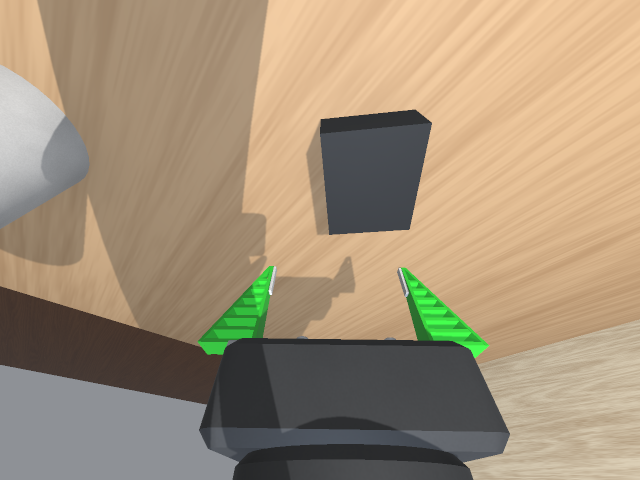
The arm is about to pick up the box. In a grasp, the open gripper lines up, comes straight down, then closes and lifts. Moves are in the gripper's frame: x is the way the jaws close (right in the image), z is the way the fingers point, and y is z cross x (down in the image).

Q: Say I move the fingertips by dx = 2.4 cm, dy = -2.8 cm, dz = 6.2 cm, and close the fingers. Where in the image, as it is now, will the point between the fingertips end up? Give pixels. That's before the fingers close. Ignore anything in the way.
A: (366, 181)

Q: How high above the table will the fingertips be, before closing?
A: 1.2 cm

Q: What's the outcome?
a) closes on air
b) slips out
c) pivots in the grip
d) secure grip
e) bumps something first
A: d
